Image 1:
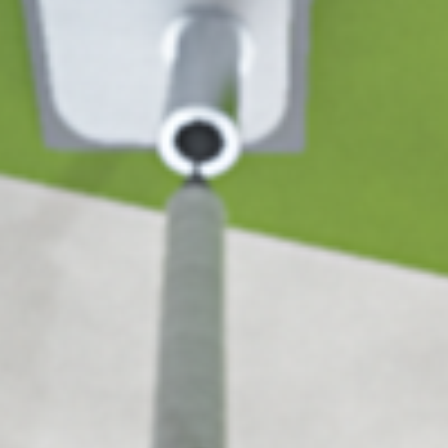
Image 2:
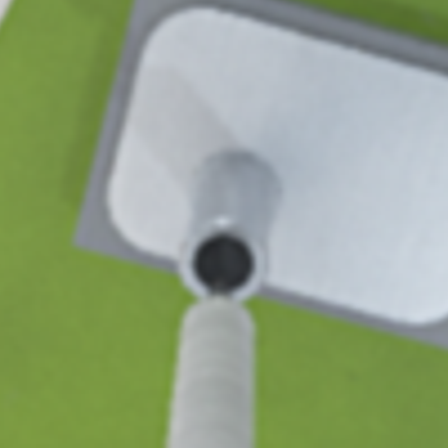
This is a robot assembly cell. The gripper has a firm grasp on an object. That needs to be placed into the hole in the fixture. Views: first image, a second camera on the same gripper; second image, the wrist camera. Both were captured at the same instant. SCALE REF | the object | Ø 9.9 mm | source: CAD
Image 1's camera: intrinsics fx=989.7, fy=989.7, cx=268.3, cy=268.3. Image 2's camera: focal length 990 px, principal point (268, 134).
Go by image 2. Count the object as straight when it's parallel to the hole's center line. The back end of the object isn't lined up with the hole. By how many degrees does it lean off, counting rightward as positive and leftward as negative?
+3°
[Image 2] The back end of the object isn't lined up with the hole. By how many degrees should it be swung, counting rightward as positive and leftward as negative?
-3°
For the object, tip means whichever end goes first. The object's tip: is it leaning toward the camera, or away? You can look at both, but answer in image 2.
toward
